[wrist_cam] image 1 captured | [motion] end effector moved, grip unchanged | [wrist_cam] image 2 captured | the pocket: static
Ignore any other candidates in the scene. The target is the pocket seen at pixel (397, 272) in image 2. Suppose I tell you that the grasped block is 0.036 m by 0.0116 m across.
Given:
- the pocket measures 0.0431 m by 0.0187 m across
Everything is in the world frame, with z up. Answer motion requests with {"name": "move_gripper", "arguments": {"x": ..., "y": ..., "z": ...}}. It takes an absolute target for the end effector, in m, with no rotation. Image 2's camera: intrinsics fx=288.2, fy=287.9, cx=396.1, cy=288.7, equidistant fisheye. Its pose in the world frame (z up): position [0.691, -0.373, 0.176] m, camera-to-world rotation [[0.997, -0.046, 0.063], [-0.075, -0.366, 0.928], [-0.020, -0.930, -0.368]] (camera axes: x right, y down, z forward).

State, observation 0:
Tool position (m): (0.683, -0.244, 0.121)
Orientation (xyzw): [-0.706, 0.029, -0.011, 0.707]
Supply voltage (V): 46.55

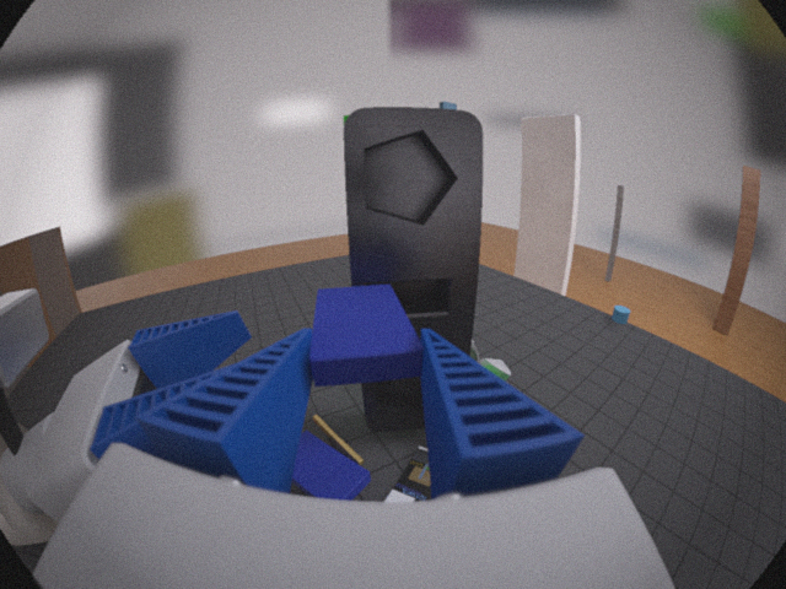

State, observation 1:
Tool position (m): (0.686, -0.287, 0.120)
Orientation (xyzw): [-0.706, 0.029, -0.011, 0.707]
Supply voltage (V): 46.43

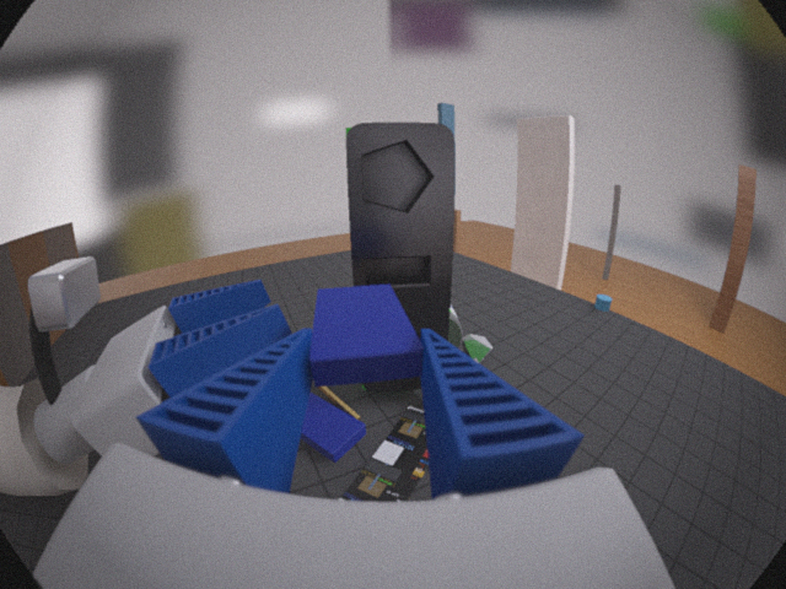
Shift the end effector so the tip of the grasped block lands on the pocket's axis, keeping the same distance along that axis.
{"name": "move_gripper", "arguments": {"x": 0.712, "y": -0.286, "z": 0.117}}
